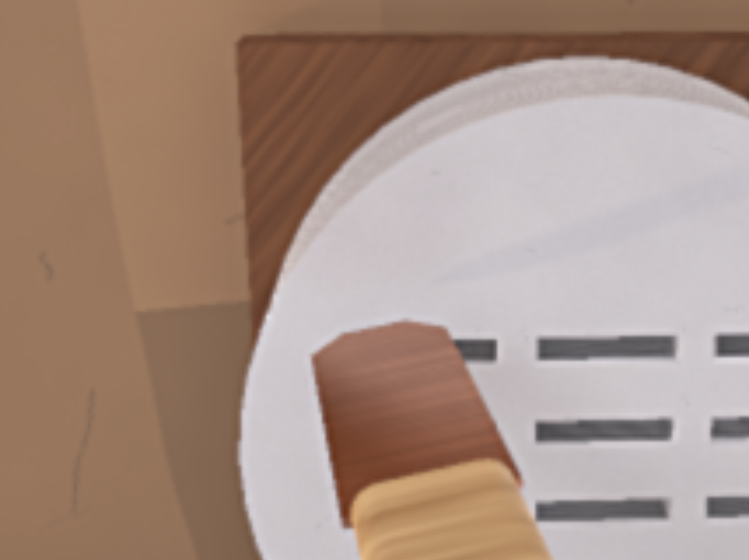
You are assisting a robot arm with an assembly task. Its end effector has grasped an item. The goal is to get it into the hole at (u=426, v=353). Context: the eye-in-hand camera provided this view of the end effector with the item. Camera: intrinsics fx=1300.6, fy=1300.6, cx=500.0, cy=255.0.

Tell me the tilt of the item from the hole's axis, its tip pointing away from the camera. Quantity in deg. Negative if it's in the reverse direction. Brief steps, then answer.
Tip at [374, 328]
50 mm back along its center line: [417, 457]
If it were straight, that would be at [359, 467]
The difference has a component of 10.0 px towards the camera
At about 7.28 px/mm, that's 10.0 / 7.28 = 1.4 mm
Its tail end leans asin(1.4 / 50) = 2° that way, so its tip points away from the camera
Final answer: +2

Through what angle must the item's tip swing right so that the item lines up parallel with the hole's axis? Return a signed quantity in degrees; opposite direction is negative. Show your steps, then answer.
Tip at [374, 328]
50 mm back along its center line: [417, 457]
If it were straight, that would be at [359, 467]
The difference has a component of 57.5 px right
At about 8.03 px/mm, that's 57.5 / 8.03 = 7.2 mm
Its tail end leans asin(7.2 / 50) = 8° that way, so its tip points left
Final answer: +8

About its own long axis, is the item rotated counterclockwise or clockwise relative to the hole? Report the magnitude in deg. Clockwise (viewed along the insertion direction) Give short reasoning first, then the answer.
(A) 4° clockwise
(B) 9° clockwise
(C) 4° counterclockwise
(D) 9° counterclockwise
Across its tip, its midline runs from [342, 335] to [405, 322]
Matched to the hole, that would run from [342, 330] to [405, 326]
So it's rolled about 9° counterclockwise
Final answer: D

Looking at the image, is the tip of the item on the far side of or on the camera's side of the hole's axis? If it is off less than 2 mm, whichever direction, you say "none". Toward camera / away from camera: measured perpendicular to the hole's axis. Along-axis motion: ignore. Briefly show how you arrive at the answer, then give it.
Tip at [374, 328], hole at [426, 353]
Gap along the axis ≈ 10.1 mm
Pushed straight in, it lands at [376, 308]
Its miss has a component of 42.8 px towards the camera
Scale that way ≈ 5.53 px/mm
Offset = 42.8 / 5.53 = 7.7 mm
Final answer: Camera's side
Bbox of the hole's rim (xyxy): [355, 340, 497, 365]
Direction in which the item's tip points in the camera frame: [-0.20, -0.27, 0.94]
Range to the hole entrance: 22.3 cm
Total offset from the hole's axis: 11.8 mm
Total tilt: 8°
